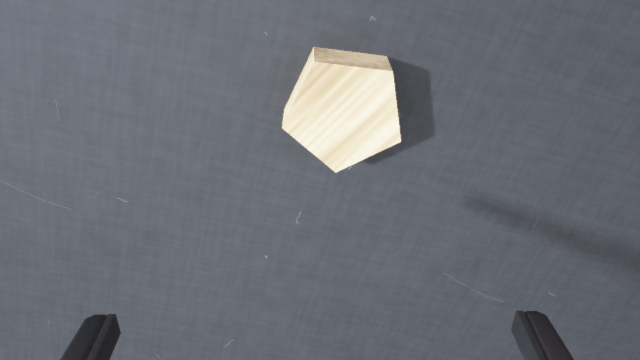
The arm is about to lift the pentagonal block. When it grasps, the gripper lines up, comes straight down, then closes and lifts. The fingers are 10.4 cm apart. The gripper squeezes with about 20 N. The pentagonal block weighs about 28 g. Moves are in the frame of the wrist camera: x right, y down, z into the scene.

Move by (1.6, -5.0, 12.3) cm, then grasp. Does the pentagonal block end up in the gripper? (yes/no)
no

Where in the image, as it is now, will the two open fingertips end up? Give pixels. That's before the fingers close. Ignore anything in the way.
(245, 154) and (452, 153)

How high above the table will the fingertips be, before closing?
1.1 cm

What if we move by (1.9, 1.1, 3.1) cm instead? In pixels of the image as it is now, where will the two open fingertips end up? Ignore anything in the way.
(215, 329) and (536, 326)

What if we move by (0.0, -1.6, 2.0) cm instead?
(145, 251) and (487, 249)

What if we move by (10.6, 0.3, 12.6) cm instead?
(425, 258) and (628, 257)
